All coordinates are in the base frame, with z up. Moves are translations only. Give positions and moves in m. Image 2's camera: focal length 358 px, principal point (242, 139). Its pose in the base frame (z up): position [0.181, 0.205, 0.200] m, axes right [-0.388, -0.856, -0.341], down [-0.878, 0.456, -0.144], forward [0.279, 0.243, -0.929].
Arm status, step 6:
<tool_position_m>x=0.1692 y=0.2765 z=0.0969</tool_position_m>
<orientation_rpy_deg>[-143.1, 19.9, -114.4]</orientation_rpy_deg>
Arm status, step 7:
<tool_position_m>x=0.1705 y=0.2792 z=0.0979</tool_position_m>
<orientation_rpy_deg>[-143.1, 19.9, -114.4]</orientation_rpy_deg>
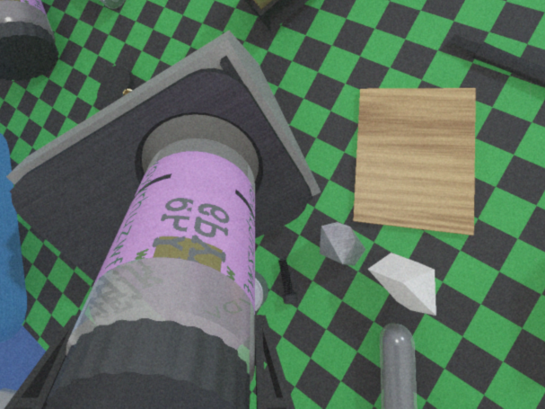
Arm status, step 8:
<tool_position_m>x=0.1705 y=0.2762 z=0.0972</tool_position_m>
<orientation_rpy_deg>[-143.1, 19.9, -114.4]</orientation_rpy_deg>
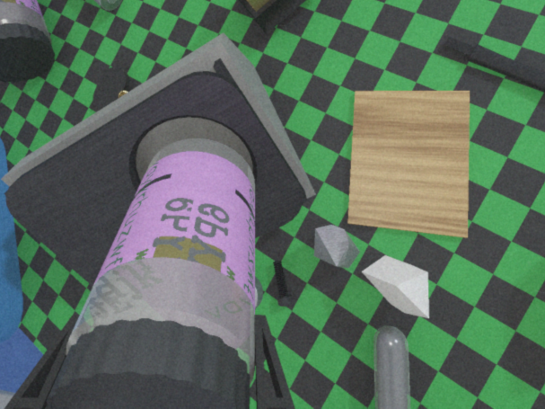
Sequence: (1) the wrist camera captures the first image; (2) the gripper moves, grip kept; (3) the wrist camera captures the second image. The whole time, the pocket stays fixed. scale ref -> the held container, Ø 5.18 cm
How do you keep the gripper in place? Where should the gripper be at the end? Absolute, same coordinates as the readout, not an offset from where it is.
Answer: x=0.1705 y=0.2762 z=0.0972

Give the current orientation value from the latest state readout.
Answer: [-143.1, 19.9, -114.4]

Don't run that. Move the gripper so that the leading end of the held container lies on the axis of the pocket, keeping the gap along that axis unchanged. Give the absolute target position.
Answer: x=0.1748 y=0.2770 z=0.1010
